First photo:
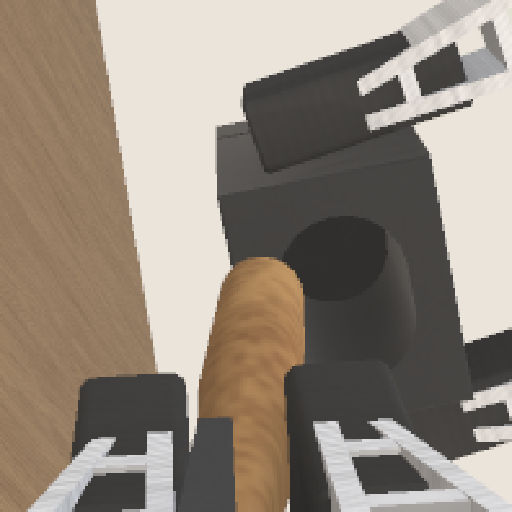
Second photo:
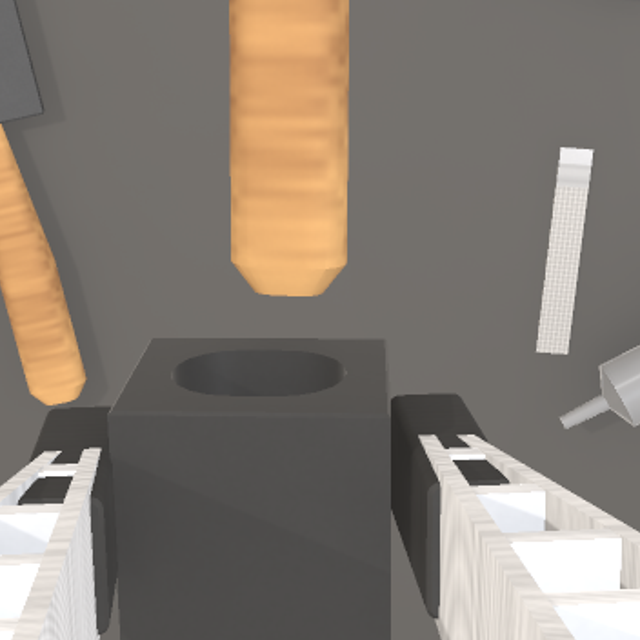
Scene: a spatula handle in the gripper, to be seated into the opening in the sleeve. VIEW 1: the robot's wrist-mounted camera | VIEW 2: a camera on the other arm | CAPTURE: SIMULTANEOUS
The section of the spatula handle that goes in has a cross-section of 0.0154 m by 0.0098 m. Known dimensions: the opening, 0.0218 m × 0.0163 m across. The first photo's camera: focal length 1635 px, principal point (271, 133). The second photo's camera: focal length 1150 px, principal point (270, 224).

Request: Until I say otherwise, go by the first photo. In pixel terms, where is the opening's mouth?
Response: (347, 300)
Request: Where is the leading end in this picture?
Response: (263, 310)
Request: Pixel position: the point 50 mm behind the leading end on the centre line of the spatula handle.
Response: (242, 474)
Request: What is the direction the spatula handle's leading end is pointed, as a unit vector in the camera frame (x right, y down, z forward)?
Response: [0.04, -0.19, 0.98]
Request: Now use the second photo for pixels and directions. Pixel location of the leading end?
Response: (288, 290)
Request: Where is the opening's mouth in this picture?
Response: (258, 371)
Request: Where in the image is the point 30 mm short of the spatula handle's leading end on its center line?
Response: (289, 61)
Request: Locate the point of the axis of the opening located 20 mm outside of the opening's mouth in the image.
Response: (254, 215)
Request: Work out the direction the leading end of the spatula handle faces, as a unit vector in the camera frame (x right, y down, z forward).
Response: [0.00, 0.99, 0.16]
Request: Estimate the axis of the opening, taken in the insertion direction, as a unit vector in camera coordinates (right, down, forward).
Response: [0.02, 0.97, 0.22]
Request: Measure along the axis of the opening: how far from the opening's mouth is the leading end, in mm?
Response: 7.5 mm
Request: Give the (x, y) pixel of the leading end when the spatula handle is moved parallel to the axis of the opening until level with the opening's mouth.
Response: (289, 345)
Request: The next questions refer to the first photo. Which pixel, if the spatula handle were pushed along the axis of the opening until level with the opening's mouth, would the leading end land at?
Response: (262, 292)
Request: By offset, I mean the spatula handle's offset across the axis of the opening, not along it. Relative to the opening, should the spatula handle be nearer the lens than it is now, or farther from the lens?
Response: Farther
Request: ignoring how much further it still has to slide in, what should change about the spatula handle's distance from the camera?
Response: make it farther
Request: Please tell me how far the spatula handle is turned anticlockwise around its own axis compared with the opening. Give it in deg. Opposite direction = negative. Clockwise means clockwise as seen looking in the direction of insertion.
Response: -9
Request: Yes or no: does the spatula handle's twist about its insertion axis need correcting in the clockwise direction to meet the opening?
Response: No
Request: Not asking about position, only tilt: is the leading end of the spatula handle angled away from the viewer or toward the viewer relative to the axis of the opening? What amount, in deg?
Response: away, 1°
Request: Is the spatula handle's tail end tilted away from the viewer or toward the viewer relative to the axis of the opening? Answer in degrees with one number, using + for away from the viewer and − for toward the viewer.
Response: -1
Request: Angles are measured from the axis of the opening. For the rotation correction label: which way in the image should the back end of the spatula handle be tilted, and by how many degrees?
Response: Right, 4°
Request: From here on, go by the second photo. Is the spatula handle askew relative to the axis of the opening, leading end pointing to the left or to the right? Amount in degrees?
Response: left, 1°
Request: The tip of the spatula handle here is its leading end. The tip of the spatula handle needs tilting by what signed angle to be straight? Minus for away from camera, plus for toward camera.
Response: -4°
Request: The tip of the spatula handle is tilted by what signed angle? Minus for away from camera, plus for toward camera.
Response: +4°
